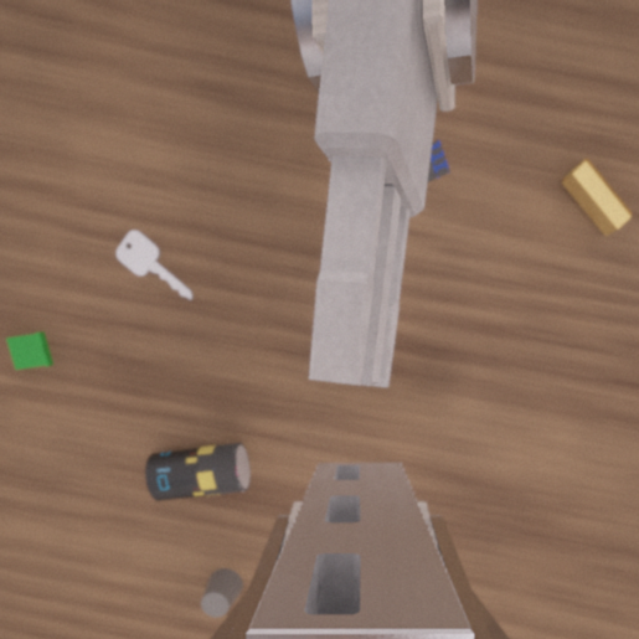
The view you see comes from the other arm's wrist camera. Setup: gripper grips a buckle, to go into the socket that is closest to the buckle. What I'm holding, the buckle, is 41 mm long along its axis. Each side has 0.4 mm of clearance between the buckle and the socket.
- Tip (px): (353, 383)
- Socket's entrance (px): (335, 579)
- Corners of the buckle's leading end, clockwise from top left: (308, 379), (350, 382), (388, 387), (357, 384)
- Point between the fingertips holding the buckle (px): (391, 79)
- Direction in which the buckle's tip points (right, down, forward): [-0.12, 0.99, 0.12]
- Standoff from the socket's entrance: 24 mm
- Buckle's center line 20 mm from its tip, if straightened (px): (352, 205)
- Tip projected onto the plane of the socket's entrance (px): (353, 580)

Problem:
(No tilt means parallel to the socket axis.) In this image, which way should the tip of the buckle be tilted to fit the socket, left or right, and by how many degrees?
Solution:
Right, 7 degrees

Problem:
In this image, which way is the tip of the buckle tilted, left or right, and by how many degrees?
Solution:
Left, 7 degrees

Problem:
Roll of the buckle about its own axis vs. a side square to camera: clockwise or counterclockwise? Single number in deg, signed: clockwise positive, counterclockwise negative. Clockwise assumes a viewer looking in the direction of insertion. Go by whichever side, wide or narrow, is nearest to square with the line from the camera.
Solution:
15

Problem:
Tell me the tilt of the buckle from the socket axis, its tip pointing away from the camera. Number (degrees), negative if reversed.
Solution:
-1

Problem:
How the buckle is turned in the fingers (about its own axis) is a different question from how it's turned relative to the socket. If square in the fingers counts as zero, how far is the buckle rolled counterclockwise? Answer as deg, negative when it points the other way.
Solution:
-1

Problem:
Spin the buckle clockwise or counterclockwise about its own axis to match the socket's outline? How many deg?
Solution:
14° counterclockwise
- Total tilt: 7°
